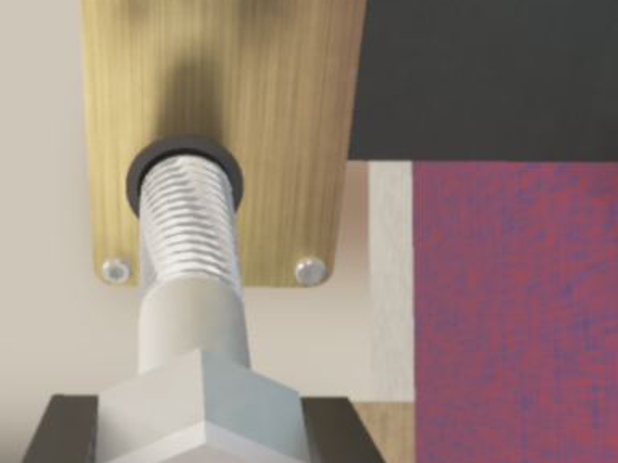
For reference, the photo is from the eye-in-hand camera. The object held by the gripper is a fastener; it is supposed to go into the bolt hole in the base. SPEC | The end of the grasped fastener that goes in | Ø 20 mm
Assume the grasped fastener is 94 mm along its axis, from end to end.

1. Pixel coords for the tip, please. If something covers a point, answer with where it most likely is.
(185, 193)
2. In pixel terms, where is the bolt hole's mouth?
(184, 189)
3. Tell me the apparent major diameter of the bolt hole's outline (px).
95
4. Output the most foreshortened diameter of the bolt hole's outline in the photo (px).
80
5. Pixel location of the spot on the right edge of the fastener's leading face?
(227, 192)
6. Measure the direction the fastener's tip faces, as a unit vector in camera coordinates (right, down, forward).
[-0.01, -0.59, 0.81]
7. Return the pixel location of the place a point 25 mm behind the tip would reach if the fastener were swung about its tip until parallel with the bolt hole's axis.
(186, 261)
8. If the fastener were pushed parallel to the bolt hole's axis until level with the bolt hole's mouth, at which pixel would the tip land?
(185, 189)
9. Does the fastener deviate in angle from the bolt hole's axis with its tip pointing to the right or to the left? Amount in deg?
1.3° left
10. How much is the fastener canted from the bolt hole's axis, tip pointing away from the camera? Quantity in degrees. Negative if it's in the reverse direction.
+2.1
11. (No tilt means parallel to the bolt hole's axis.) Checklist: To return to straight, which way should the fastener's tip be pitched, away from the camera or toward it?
The tip should be pitched 2.1° toward the camera.
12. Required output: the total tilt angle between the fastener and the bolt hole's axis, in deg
2.5
